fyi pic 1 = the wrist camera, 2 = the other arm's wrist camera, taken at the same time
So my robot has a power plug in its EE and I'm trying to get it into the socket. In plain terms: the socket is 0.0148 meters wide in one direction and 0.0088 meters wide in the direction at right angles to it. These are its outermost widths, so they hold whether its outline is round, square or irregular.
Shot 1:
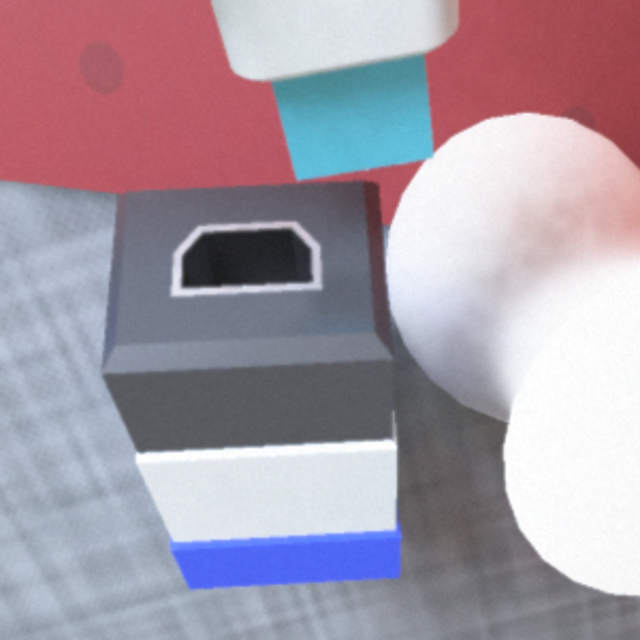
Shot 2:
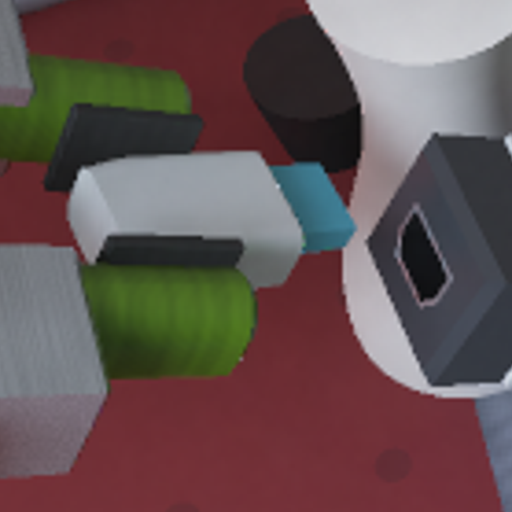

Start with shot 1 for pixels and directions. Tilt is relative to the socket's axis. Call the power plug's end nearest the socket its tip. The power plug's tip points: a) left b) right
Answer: b
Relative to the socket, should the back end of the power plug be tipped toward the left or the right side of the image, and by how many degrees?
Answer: Toward the right side, 8 degrees
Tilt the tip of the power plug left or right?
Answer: Left
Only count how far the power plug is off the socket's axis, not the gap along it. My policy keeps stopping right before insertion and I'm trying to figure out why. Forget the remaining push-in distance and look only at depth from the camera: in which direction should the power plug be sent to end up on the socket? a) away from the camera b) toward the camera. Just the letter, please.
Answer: b
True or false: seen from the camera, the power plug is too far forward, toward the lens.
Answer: False
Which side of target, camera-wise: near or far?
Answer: Far.
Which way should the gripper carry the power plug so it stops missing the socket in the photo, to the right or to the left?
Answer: It should carry it to the left.
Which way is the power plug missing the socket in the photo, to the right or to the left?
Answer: It's missing it to the right.
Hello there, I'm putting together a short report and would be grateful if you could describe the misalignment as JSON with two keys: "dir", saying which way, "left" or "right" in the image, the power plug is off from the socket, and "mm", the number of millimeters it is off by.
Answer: {"dir": "right", "mm": 13.9}
